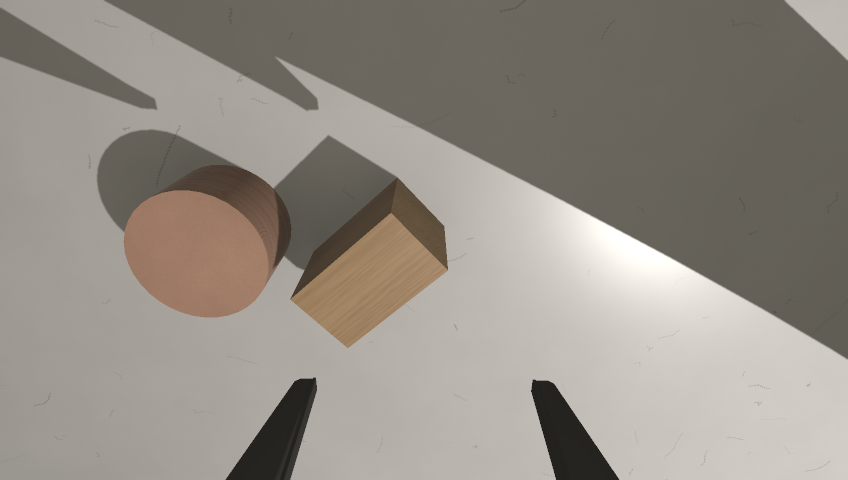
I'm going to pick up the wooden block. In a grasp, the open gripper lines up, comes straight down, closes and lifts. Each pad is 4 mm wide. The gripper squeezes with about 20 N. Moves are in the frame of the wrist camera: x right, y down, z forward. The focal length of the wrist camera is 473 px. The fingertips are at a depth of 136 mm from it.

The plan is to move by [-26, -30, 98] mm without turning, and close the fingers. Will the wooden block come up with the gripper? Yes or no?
Yes

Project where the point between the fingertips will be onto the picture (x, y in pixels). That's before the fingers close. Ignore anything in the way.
[372, 262]

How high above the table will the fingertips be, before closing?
28 mm

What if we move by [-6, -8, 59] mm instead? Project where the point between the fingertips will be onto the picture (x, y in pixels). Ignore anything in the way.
[409, 322]

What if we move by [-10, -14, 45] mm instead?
[398, 312]

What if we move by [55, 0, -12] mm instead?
[634, 398]

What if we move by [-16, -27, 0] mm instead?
[367, 290]

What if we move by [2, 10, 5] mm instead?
[431, 411]

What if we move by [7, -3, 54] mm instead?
[442, 334]
